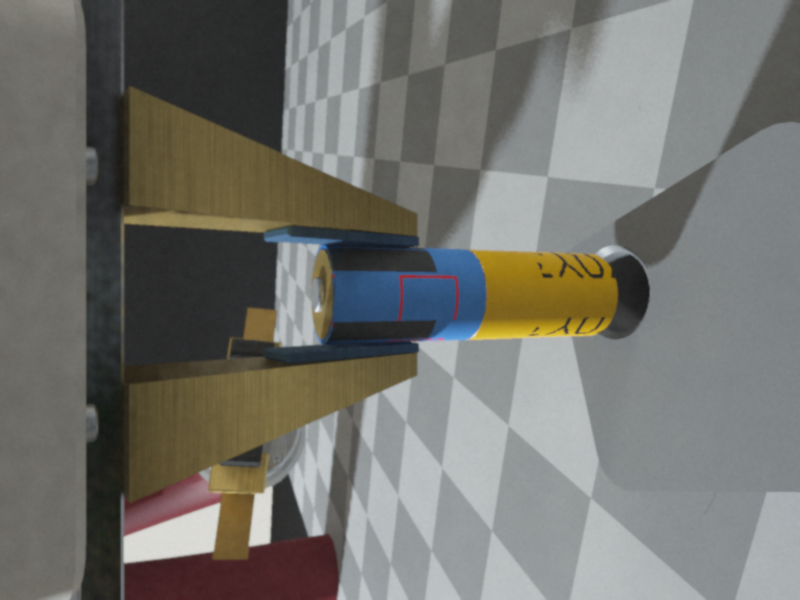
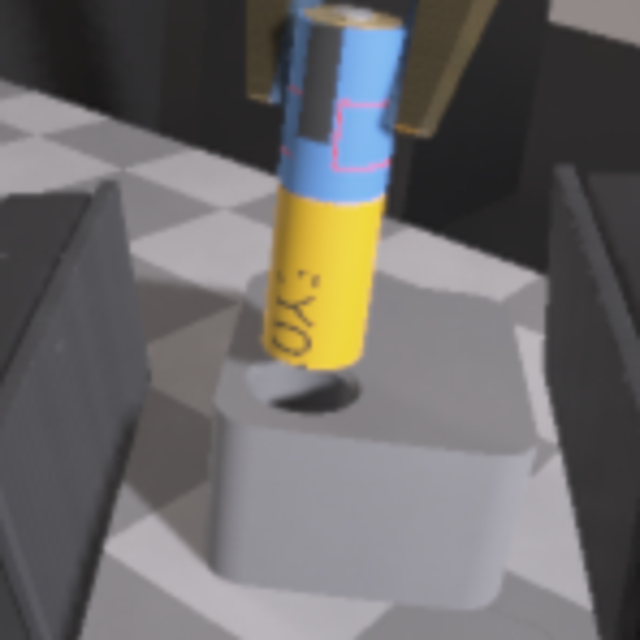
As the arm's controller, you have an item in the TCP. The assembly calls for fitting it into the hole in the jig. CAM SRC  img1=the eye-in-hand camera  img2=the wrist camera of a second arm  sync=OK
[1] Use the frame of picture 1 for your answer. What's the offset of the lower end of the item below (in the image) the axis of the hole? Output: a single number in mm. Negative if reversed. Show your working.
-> Leading end at [588, 294], hole at [612, 292]
Gap along the axis ≈ 8.8 mm
Pushed straight in, it lands at [615, 294]
Its miss has a component of 2.2 px toward the bottom of the picture
Scale that way ≈ 3.79 px/mm
Offset = 2.2 / 3.79 = 0.6 mm
=> 0.6

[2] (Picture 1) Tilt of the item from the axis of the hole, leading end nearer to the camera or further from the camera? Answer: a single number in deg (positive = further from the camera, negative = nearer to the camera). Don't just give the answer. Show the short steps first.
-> If it were straight, the item would be seen about 49° from end-on
It's seen about 49° from end-on
Its tail end leans 49 - 49 = 0°
=> 0

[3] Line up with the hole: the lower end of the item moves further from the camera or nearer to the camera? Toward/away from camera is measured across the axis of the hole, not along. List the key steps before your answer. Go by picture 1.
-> Picture 1: leading end at [588, 294], hole at [612, 292]
Picture 2: leading end at [311, 346], hole at [303, 382]
Let g be the gap along the axis, d the offset away from picture 1's camera, and s the offset downward in picture 1
s ≈ 0.6 mm
In picture 1 it looks 5.8 mm out along the axis: 0.73 g + 0.68 d = 5.8
In picture 2 it looks 7.9 mm out along the axis: 0.86 g - 0.47 d - 0.17 s = 7.9
Solving: g = 8.8 mm, d = -0.9 mm
=> Further

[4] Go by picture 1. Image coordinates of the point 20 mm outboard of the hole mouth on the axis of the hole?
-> [550, 292]

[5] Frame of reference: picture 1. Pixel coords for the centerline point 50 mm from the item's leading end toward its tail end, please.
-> [409, 294]

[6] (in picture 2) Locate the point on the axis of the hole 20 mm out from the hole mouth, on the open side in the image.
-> [313, 299]

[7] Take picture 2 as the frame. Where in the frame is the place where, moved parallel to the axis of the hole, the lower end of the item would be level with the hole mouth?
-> [307, 381]
